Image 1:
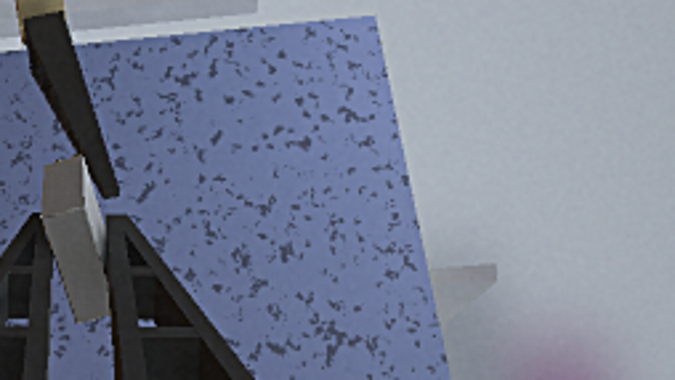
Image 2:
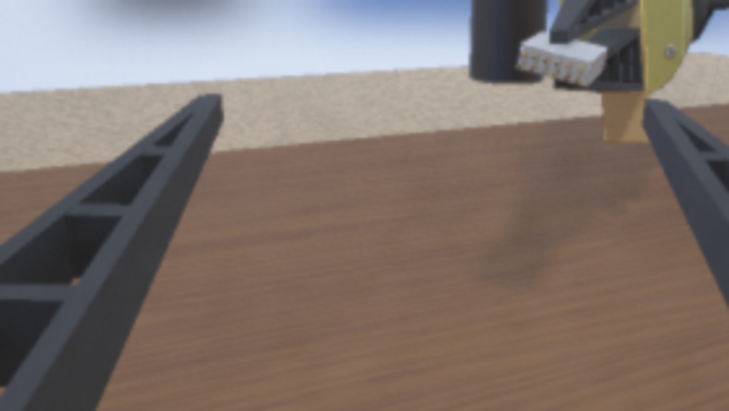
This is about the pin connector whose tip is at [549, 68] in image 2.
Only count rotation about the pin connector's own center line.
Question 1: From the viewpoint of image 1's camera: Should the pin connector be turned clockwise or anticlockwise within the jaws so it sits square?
clockwise

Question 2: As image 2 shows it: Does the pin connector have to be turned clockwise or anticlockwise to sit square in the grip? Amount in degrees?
anticlockwise, 17.3°

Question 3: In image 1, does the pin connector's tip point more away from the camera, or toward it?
away
